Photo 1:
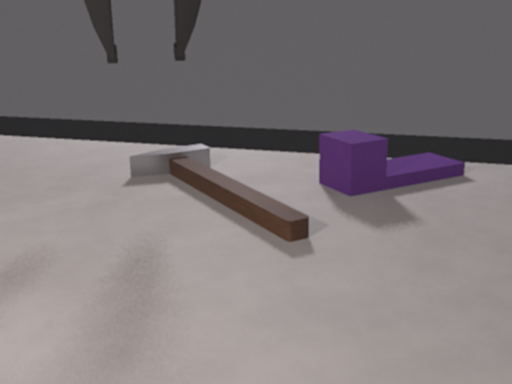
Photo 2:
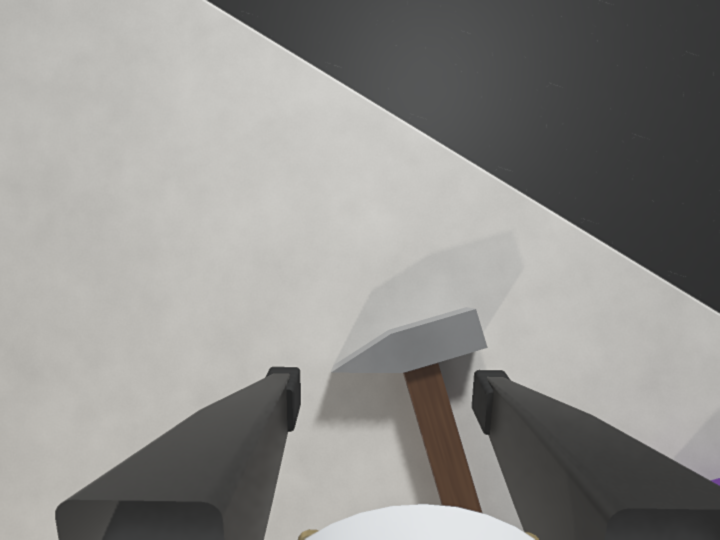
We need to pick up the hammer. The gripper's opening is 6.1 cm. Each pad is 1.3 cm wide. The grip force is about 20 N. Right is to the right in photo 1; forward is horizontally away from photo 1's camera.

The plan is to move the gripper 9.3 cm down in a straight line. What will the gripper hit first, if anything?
Nothing
